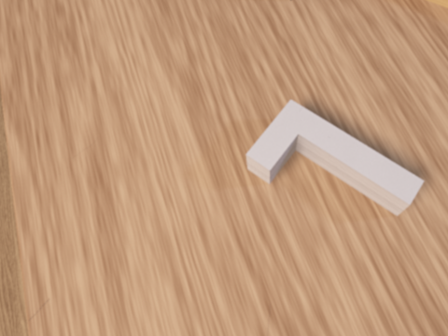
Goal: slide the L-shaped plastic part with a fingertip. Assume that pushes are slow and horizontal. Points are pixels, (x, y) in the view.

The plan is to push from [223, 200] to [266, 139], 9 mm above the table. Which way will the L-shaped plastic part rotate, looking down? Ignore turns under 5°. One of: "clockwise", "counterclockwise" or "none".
clockwise
